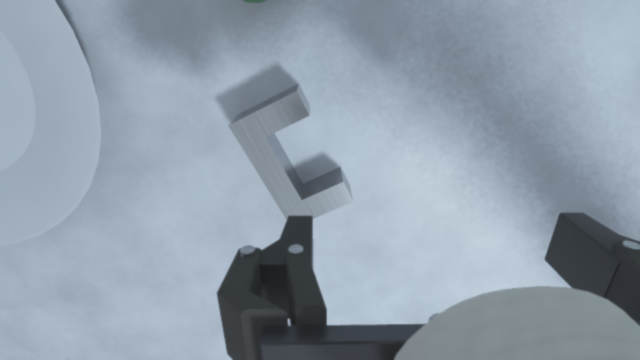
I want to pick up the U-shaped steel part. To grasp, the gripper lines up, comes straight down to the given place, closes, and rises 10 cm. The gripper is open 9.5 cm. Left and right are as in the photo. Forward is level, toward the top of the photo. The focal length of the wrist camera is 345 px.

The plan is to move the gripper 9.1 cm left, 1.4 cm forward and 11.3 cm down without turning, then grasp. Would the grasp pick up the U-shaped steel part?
Yes

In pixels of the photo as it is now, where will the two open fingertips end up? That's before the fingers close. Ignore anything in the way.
(179, 127) and (320, 125)
